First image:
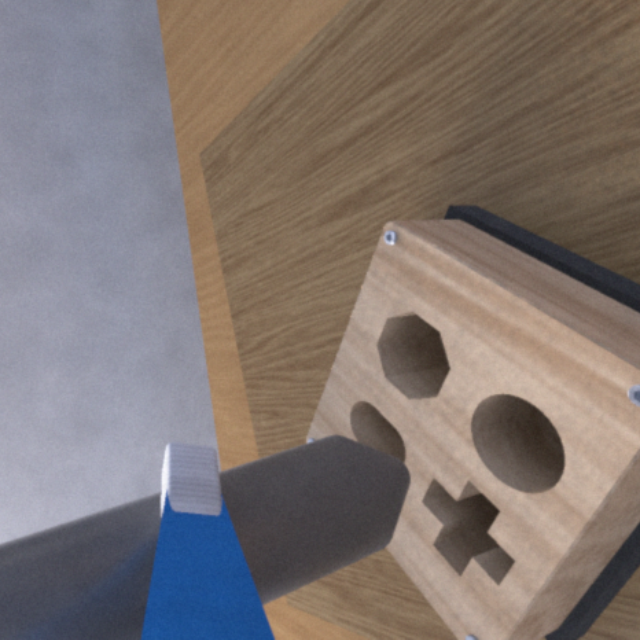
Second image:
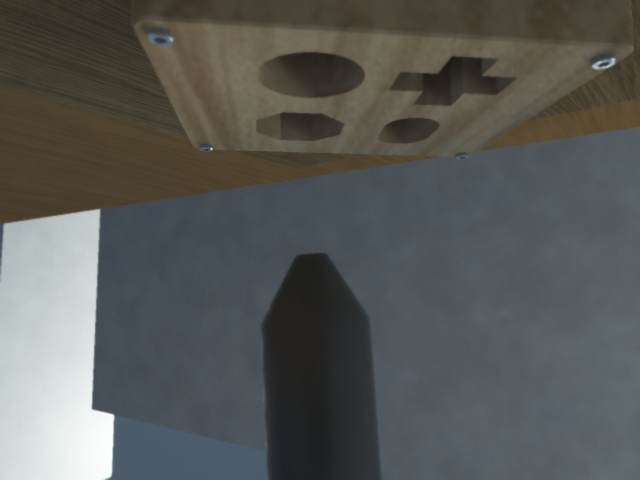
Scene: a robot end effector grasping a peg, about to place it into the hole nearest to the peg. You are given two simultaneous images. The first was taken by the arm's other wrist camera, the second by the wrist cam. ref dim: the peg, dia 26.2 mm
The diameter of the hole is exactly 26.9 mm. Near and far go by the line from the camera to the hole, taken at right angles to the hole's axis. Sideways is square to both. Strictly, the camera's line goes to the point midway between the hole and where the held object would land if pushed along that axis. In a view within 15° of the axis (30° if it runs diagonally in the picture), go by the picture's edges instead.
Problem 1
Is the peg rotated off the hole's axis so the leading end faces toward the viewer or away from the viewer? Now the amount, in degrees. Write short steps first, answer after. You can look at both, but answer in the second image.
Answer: If it were straight, the peg would be seen about 86° from end-on
It's seen about 84° from end-on
Its back end leans 86 - 84 = 2° toward the viewer, so its leading end points away from the viewer
=> Away, 2 degrees
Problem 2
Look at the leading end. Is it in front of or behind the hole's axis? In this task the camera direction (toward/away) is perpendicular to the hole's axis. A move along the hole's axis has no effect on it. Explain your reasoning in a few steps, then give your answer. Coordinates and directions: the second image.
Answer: The second image: leading end at [311, 255], hole at [311, 77]
The first image: leading end at [398, 472], hole at [514, 442]
Let g be the gap along the axis, d the offset away from the second image's camera, and s the offset to the right in the second image
s ≈ 0.2 mm
In the second image it looks 41.0 mm out along the axis: 0.92 g + 0.4 d = 41.0
In the first image it looks -0.7 mm across the axis (down is positive): -0.8 d + 0.6 s = -0.7
Solving: g = 44.1 mm, d = 1.0 mm
=> Behind
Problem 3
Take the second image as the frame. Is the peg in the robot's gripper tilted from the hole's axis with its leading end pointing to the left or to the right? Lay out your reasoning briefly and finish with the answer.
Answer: Leading end at [311, 255]
30 mm back along its center line: [319, 382]
If it were straight, that would be at [311, 381]
The difference has a component of 7.8 px to the right
At about 4.24 px/mm, that's 7.8 / 4.24 = 1.8 mm
Its back end leans asin(1.8 / 30) = 3° that way, so its leading end points to the left
=> Left
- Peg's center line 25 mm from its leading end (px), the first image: [320, 503]
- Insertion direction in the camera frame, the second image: [0.00, -1.00, 0.10]
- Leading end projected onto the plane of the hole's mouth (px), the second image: [311, 79]
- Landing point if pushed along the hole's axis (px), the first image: [511, 440]
